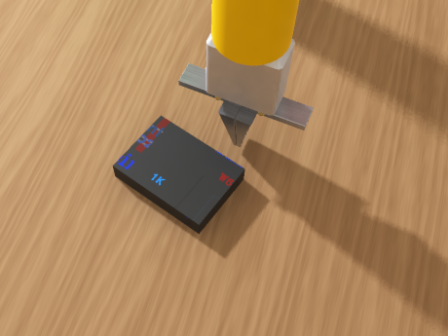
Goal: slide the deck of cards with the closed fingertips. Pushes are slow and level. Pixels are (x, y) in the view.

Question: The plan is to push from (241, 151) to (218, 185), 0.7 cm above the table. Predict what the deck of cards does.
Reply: It slides, and turns clockwise by about 30° (seen from above).
